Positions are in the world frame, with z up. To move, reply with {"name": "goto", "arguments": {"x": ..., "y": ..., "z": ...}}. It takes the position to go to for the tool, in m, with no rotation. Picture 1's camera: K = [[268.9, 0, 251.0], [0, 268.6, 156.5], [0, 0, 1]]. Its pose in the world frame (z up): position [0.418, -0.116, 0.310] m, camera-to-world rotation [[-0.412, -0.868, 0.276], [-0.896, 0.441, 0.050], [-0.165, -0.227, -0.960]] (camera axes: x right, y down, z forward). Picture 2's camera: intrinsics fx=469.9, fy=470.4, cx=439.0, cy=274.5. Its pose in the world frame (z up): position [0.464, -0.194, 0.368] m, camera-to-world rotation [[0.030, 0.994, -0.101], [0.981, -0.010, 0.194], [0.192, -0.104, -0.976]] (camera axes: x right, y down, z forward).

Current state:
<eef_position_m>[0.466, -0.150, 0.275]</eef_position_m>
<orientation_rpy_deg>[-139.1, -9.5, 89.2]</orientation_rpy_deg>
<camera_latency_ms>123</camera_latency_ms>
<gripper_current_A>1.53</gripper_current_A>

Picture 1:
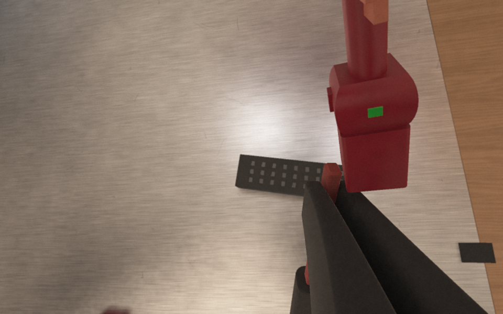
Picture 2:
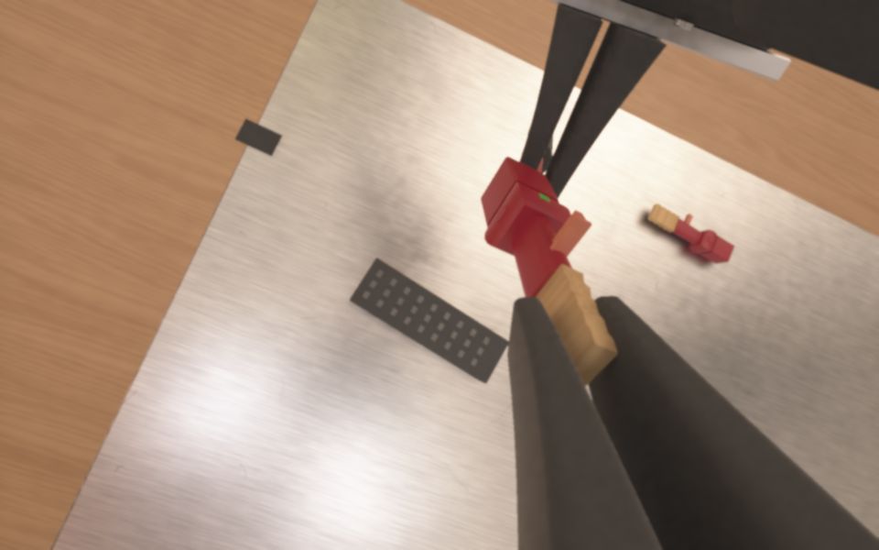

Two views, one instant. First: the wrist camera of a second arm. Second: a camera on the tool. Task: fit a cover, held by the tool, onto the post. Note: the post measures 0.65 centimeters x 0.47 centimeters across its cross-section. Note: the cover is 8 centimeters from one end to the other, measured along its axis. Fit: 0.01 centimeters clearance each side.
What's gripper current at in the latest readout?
1.53 A
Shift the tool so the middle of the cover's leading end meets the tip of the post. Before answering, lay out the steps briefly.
Now at [0.466, -0.150, 0.275]
Move by [0.007, 0.007, -0.007]
x: 0.466 + 0.007 = 0.473
y: -0.150 + 0.007 = -0.143
z: 0.275 - 0.007 = 0.268
Final answer: {"name": "goto", "arguments": {"x": 0.473, "y": -0.143, "z": 0.268}}
